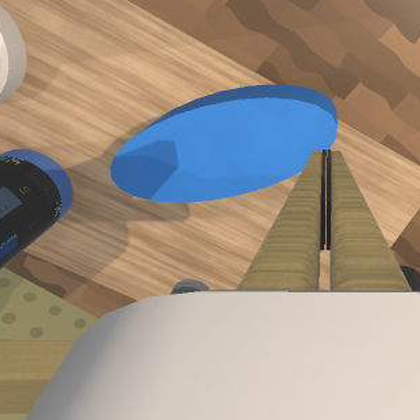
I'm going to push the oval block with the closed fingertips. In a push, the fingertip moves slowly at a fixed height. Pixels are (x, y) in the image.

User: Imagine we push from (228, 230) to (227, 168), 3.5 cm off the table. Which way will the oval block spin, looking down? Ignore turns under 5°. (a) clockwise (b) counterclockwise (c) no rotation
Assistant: c
